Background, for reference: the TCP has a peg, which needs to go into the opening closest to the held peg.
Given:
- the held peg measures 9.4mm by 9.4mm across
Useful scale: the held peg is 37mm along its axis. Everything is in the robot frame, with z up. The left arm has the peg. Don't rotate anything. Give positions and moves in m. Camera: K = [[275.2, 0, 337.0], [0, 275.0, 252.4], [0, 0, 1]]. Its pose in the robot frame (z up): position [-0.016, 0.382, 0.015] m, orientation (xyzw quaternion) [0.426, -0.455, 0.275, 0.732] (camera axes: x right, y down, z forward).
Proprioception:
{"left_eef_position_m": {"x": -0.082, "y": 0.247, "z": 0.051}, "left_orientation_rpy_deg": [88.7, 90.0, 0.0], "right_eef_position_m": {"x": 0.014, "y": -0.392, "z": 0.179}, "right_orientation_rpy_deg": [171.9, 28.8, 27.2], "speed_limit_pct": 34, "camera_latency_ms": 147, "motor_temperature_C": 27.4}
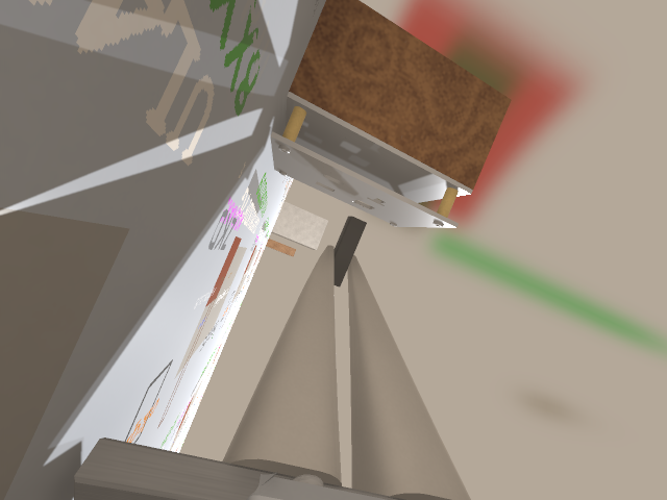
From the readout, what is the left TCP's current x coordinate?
-0.082 m
